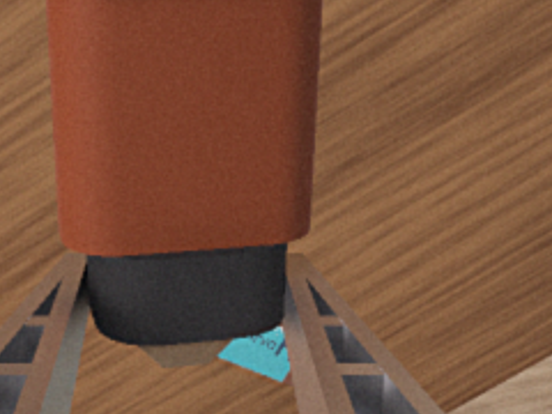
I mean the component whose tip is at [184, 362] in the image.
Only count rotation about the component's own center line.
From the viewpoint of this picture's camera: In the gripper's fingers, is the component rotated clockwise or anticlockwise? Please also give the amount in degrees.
Anticlockwise, 12 deg

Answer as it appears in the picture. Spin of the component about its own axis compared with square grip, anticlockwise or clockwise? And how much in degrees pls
Anticlockwise, 12 deg

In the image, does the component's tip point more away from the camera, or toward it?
Away

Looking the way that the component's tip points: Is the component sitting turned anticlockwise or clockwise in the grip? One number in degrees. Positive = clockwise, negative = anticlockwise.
-12
